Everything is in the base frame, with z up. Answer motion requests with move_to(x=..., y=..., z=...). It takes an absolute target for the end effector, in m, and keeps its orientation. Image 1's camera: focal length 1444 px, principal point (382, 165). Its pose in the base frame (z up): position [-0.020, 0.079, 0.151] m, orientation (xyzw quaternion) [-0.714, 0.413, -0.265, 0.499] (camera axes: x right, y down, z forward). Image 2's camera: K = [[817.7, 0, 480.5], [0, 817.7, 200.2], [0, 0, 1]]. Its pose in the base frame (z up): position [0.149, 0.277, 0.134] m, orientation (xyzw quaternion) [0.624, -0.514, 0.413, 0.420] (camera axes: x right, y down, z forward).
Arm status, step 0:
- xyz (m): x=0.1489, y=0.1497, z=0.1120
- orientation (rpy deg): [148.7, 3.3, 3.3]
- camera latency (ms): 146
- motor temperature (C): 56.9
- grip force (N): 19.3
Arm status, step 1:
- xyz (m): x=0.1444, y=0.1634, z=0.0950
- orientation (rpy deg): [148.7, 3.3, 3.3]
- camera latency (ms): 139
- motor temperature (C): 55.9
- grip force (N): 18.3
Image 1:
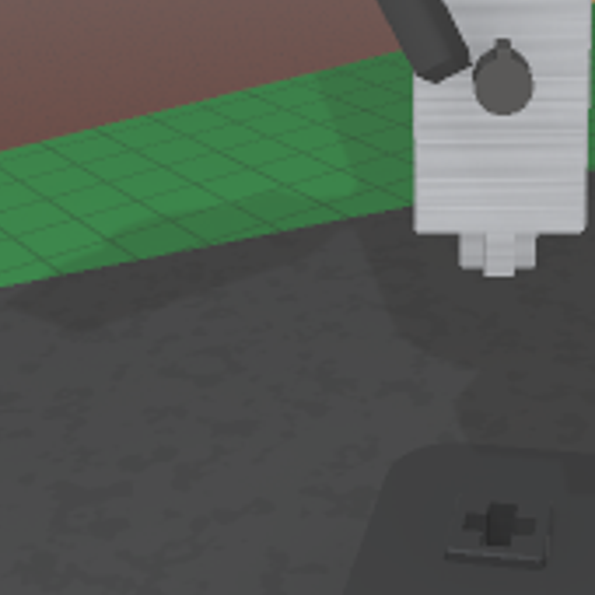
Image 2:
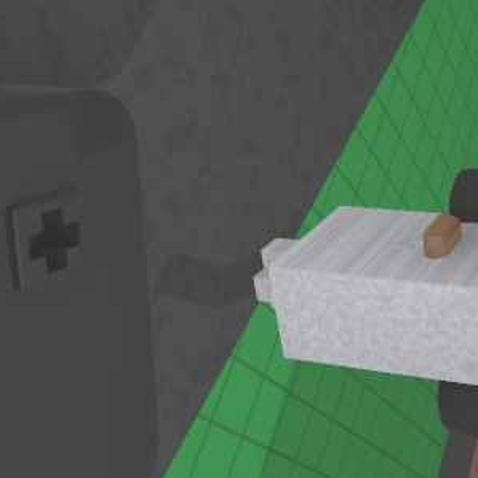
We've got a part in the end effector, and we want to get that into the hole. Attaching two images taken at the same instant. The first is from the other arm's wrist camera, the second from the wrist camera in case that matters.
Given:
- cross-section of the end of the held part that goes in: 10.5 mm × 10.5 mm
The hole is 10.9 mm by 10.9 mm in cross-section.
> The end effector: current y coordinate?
0.1634 m

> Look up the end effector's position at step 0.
x=0.1489, y=0.1497, z=0.1120
